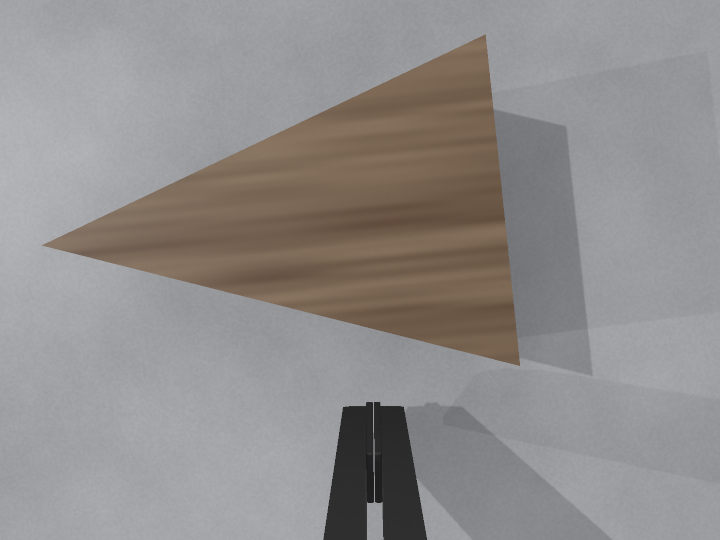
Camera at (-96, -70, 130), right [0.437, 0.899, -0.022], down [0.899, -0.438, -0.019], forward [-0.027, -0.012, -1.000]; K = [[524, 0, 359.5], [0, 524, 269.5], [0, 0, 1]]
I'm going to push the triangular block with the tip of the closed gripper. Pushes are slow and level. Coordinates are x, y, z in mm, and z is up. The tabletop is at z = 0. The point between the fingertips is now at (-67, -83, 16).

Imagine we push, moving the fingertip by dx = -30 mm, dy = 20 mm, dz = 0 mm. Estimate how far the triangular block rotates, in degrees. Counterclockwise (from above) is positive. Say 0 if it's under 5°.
23

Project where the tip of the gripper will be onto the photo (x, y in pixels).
(397, 259)

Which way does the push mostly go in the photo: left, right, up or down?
up
